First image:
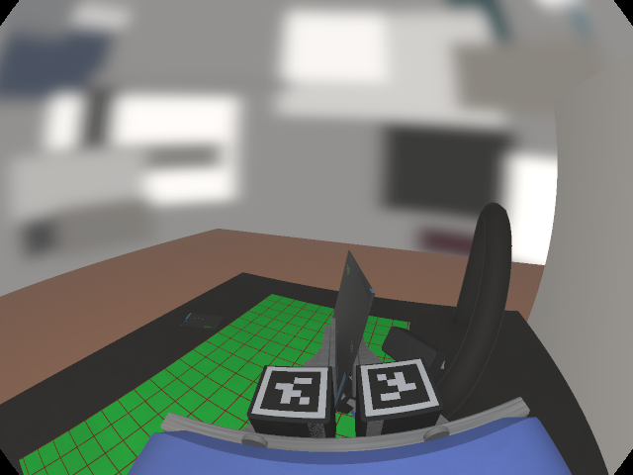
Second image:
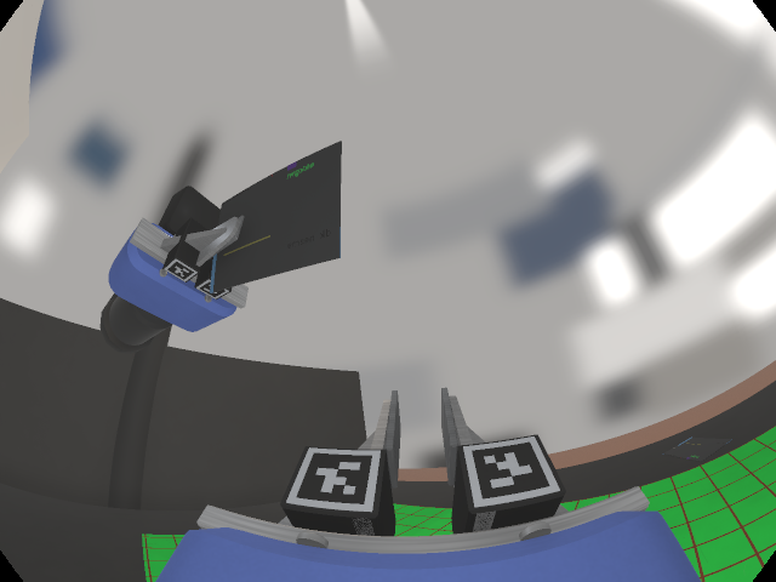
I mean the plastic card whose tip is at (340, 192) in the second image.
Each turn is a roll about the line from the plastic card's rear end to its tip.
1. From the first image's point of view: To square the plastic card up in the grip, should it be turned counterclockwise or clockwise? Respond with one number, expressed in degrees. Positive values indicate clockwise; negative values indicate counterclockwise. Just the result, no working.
-16
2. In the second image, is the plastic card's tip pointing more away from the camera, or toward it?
toward
